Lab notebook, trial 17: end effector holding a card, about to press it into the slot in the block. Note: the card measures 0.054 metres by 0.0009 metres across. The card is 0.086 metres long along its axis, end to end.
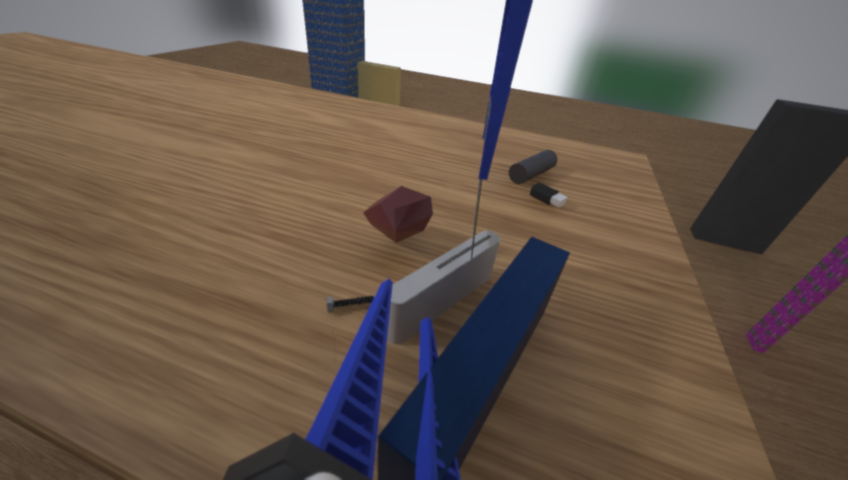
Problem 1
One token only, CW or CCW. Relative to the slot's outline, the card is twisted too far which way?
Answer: CCW

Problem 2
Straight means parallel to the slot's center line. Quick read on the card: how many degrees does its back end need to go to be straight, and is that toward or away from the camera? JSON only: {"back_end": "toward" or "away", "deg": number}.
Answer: {"back_end": "toward", "deg": 4}

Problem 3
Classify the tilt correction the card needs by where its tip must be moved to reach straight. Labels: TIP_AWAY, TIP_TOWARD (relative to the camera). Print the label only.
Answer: TIP_AWAY

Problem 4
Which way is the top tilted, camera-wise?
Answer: Away from the camera.

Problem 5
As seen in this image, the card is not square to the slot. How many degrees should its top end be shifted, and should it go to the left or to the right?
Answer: 4 degrees, to the right

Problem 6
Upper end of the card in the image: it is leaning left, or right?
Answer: left

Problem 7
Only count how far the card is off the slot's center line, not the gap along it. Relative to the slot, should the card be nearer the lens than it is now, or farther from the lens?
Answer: Nearer

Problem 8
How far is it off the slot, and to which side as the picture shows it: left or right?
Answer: 3 mm to the right
